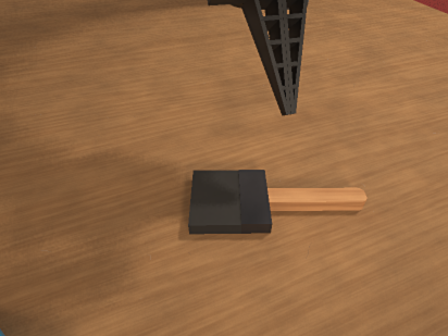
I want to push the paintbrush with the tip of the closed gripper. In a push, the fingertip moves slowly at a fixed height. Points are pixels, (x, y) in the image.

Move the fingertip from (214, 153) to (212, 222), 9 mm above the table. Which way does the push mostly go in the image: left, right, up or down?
down

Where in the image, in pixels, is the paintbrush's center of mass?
(256, 199)

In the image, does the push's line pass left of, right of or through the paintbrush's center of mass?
Left of it

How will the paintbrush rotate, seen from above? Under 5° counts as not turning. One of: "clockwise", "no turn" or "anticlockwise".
anticlockwise
